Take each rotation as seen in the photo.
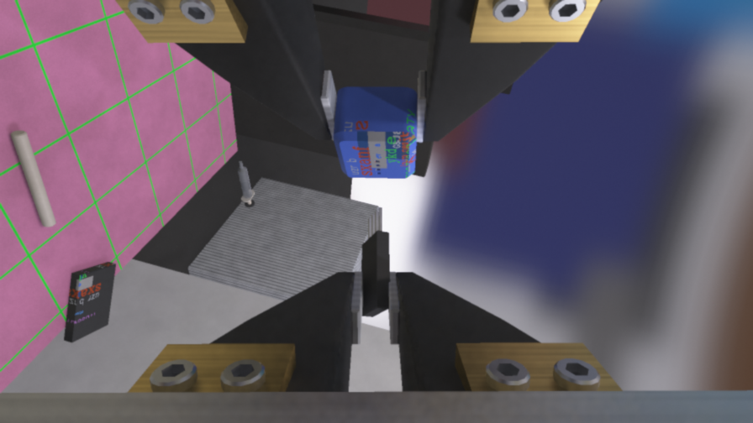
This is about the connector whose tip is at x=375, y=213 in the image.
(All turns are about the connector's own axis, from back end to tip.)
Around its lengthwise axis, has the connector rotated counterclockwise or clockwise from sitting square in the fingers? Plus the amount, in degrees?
22 degrees clockwise
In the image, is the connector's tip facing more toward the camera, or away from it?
away
